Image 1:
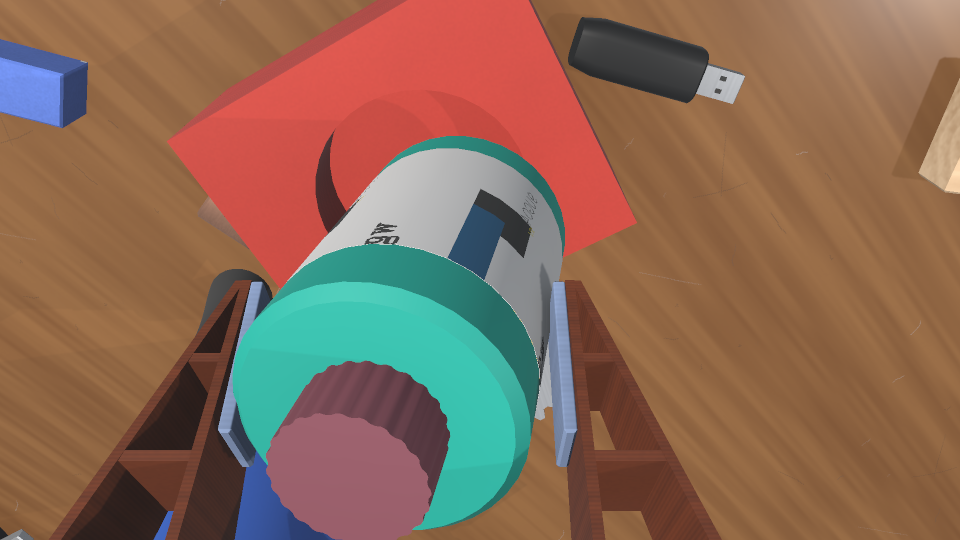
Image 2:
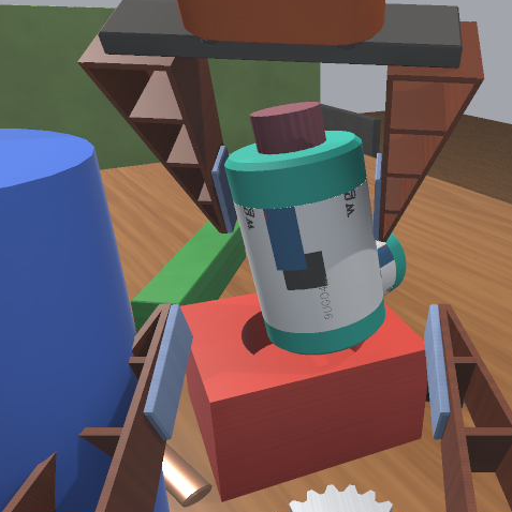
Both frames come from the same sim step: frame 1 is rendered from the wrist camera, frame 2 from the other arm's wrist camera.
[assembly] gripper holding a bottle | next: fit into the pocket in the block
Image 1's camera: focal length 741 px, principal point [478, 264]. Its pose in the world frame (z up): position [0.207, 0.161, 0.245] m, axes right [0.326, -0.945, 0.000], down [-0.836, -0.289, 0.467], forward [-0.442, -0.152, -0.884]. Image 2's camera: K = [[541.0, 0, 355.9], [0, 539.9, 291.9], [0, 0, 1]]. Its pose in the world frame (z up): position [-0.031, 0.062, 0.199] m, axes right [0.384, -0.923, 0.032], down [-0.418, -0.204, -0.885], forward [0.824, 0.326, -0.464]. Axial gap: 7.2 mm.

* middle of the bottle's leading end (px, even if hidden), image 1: [464, 230]
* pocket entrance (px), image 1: [423, 196]
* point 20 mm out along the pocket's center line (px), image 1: [416, 232]
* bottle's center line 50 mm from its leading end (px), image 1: [409, 348]
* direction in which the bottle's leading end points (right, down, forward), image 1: [0.18, -0.45, 0.87]
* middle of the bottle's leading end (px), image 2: [327, 324]
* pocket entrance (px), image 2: [304, 331]
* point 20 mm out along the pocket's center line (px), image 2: [303, 288]
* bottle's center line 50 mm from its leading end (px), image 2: [303, 204]
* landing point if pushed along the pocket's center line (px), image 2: [327, 339]
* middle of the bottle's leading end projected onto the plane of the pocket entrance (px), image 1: [465, 217]
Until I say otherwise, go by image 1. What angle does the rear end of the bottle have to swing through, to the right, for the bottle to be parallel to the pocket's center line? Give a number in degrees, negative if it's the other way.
10
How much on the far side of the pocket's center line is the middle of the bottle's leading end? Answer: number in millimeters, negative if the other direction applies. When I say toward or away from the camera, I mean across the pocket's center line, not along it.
4.5
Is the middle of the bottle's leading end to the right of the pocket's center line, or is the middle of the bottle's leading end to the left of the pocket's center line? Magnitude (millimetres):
right, 10.7 mm
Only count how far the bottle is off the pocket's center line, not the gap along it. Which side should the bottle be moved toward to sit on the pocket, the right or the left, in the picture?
left
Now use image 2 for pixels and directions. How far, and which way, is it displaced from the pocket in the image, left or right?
9.3 mm right
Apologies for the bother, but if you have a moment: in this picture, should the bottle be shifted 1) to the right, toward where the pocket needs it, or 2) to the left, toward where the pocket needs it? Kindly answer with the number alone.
2
